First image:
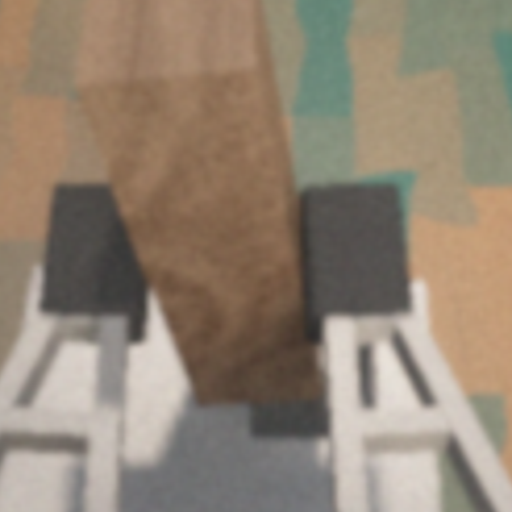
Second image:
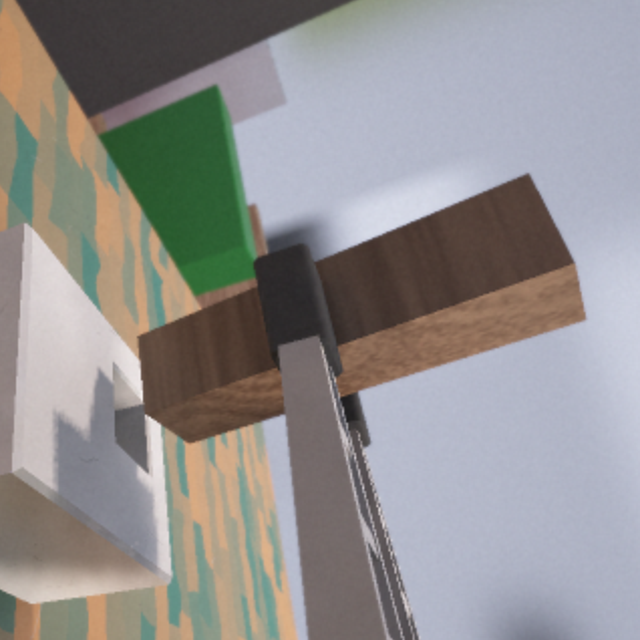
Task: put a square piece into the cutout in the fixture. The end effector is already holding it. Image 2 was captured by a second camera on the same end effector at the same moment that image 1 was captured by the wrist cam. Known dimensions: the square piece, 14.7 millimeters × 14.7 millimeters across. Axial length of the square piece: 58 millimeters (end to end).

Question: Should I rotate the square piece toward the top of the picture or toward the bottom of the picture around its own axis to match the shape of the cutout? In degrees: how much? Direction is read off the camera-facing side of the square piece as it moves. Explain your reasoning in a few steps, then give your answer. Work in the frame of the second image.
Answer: Across its leading end, its midline runs from [159, 354] to [168, 429]
Matched to the cutout, that would run from [160, 355] to [166, 428]
So it's rolled about 3° toward the bottom of the picture
Answer: 3 deg up
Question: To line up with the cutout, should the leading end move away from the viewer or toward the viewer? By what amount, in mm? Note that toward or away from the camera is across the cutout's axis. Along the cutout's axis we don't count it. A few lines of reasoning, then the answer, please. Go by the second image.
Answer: The second image: leading end at [163, 390], cutout at [133, 420]
The first image: leading end at [259, 350], cutout at [312, 384]
Let g be the gap along the axis, d the offset away from the second image's camera, and s the offset downward in the second image
s ≈ -3.7 mm
In the second image it looks 6.2 mm out along the axis: 0.94 g + 0.33 d + 0.01 s = 6.2
In the first image it looks -6.9 mm across the axis (right is positive): 0.79 d + 0.62 s = -6.9
Solving: g = 8.7 mm, d = -5.8 mm
Answer: 5.8 mm away
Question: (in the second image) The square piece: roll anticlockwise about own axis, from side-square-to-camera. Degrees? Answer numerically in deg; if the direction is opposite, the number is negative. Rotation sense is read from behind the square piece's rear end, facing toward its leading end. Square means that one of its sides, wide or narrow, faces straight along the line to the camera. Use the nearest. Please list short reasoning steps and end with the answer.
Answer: Across its leading end, its midline runs from [159, 354] to [168, 429]
Square to the camera, that would run from [148, 350] to [178, 431]
So it's rolled about 32° clockwise
Answer: -32
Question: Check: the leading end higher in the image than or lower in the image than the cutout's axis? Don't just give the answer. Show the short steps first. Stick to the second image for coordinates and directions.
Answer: Leading end at [163, 390], cutout at [133, 420]
Gap along the axis ≈ 8.7 mm
Pushed straight in, it lands at [117, 402]
Its miss has a component of 20.9 px toward the top of the picture
Scale that way ≈ 5.62 px/mm
Offset = 20.9 / 5.62 = 3.7 mm
Answer: higher
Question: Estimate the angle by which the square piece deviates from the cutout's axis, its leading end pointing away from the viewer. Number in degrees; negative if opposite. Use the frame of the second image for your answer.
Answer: 7
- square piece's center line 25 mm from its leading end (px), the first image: [227, 237]
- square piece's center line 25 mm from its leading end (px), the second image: [306, 338]
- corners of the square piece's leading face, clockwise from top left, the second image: [137, 336], [180, 370], [189, 444], [144, 413]
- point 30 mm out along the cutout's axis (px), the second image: [300, 379]
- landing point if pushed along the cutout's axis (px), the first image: [257, 382]
